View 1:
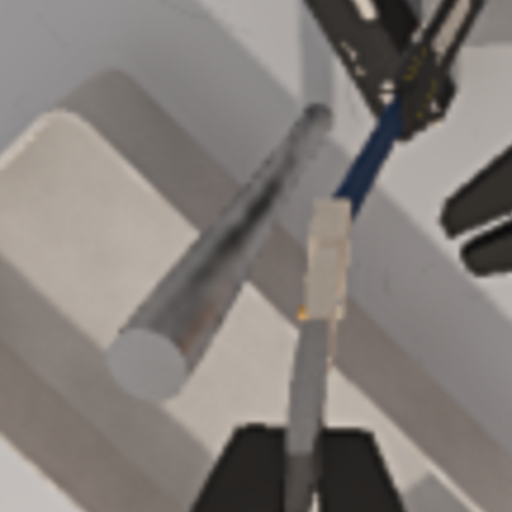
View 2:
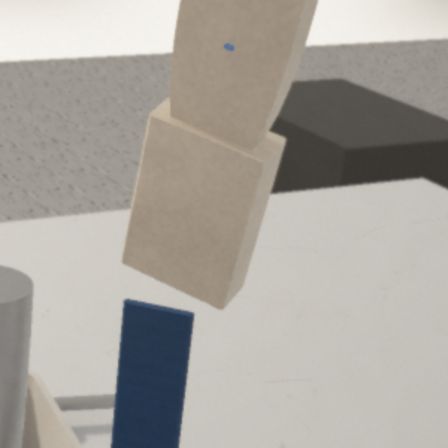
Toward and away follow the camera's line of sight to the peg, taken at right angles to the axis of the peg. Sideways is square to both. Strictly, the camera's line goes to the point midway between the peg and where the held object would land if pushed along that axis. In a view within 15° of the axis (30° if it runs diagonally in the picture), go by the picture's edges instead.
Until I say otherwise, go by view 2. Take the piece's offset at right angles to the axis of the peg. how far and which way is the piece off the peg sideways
2.4 mm right
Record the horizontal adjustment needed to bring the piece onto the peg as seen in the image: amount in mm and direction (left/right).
2.4 mm left
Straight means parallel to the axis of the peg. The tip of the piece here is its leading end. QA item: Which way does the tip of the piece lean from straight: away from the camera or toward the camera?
The tip leans 16° away from the camera.
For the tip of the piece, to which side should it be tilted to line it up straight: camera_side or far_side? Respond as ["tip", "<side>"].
["tip", "camera_side"]
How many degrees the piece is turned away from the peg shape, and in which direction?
9° clockwise
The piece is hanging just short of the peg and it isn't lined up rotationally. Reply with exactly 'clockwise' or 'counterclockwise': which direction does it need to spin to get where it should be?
counterclockwise
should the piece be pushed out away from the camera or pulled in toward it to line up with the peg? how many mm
pushed out away from the camera, 3.6 mm
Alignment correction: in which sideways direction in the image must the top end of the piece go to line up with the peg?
Left
